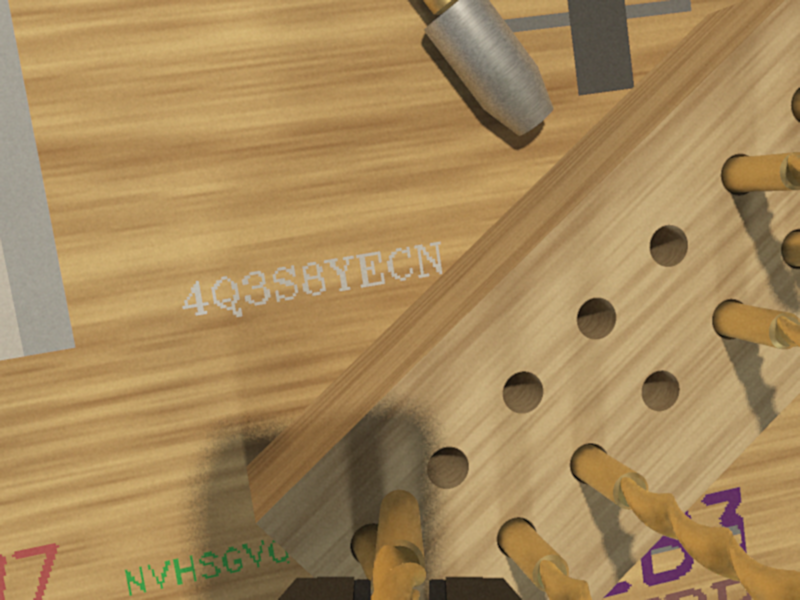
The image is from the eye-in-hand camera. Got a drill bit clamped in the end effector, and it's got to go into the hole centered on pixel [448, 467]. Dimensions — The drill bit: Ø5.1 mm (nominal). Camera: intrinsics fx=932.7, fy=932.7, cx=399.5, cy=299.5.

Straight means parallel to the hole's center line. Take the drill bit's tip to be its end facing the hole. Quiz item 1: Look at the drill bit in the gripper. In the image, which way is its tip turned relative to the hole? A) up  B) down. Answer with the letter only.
B
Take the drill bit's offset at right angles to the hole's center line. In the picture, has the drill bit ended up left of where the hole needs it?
Yes
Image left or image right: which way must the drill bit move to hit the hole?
Image right
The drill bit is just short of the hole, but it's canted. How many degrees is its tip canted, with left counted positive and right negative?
-12°
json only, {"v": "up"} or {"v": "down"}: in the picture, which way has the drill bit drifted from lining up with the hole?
{"v": "down"}
